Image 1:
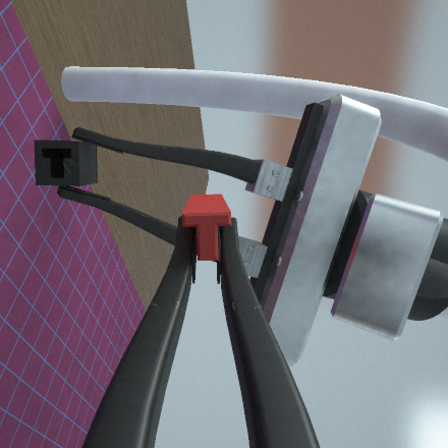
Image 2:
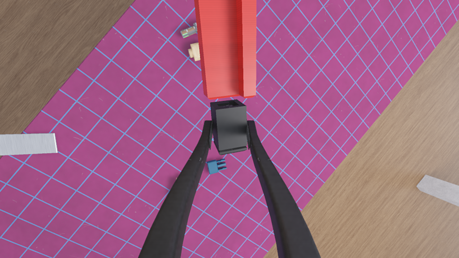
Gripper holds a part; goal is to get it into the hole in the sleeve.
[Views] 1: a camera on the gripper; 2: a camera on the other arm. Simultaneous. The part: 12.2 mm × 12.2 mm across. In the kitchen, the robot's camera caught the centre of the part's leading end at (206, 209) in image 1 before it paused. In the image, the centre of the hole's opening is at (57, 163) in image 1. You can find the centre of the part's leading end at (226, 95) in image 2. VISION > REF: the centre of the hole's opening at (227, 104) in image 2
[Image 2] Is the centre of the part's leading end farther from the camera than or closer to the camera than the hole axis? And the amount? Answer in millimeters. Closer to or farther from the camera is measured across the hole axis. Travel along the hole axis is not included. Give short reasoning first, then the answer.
Image 2: tip at (226, 95), hole at (227, 104)
Image 1: tip at (206, 209), hole at (57, 163)
Let g be the gap along the axis, d the offset away from image 2's camera, and s the offset to the right in image 2
s ≈ 0.1 mm
In image 2 it looks 2.3 mm out along the axis: 0.97 g + 0.25 d = 2.3
In image 1 it looks -55.3 mm out along the axis: 0.33 g + 0.91 d - 0.25 s = -55.3
Solving: g = 19.9 mm, d = -68.0 mm
So: closer, 68.0 mm
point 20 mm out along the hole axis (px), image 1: (39, 163)
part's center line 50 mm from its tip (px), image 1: (207, 228)
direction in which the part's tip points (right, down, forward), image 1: [0.00, -0.16, 0.99]
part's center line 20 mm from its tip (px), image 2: (222, 14)
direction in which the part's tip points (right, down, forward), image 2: [0.05, 0.92, 0.39]
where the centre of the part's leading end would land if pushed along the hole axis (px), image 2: (230, 157)
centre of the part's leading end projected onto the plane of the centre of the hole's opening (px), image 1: (206, 204)
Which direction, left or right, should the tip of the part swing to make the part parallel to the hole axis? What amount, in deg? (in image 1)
right, 1 degree
